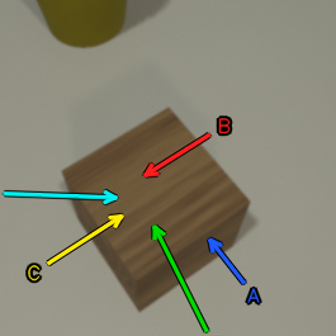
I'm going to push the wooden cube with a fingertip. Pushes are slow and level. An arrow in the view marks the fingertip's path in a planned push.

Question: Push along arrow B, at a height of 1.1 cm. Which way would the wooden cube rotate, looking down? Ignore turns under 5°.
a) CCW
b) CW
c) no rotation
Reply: a
